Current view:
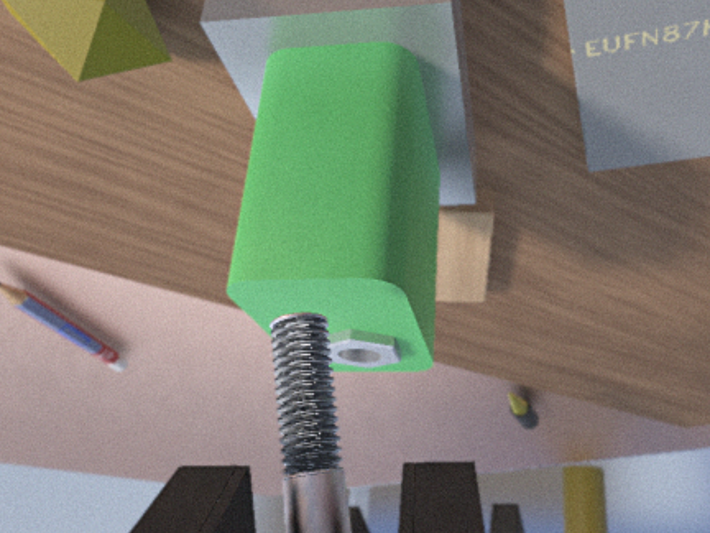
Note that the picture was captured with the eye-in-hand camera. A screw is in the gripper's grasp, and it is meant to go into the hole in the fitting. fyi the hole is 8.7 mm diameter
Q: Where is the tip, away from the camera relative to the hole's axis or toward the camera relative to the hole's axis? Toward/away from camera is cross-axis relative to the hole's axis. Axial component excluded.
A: toward
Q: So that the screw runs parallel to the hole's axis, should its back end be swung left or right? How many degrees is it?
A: 12 degrees left
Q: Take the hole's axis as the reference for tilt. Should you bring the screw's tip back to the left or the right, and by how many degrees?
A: The right, 12°
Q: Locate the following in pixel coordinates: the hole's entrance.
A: x=360, y=355
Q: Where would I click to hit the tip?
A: x=299, y=320
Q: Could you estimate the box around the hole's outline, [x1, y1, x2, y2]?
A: [338, 348, 382, 362]
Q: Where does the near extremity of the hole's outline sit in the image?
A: x=361, y=348
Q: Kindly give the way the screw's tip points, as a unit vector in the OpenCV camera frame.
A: [-0.15, -0.94, 0.32]
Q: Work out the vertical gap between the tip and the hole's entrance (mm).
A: 7.8
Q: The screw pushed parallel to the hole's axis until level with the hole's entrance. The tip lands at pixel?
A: x=305, y=268
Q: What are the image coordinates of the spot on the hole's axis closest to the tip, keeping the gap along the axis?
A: x=357, y=395
